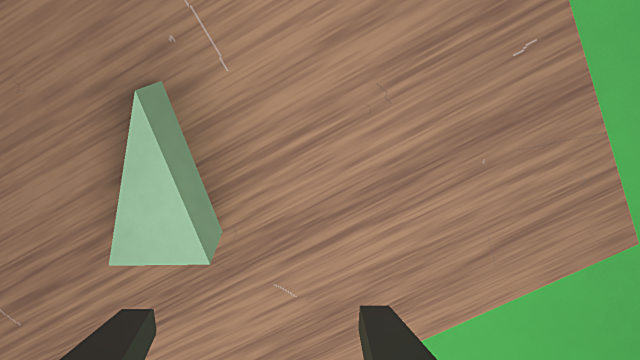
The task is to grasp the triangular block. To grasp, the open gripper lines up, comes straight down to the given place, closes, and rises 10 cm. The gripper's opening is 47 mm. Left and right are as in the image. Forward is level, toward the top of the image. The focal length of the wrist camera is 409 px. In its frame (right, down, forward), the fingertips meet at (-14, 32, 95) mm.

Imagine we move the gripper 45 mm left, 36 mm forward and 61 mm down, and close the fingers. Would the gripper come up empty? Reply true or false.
true

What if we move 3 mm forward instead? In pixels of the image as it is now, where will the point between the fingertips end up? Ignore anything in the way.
(257, 307)

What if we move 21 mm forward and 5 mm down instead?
(255, 227)

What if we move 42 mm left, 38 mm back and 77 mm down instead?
(182, 277)

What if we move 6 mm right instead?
(285, 317)

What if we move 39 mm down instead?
(270, 237)

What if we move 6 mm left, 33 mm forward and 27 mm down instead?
(239, 148)
